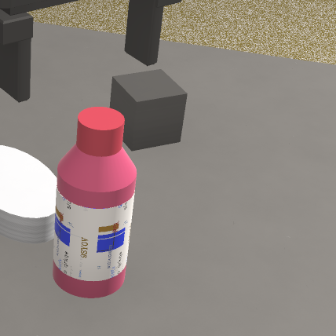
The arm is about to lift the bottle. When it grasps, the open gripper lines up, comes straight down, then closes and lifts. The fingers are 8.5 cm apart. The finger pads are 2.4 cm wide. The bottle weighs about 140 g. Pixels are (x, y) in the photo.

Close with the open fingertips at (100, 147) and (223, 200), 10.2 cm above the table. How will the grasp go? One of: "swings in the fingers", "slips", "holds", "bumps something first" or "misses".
bumps something first
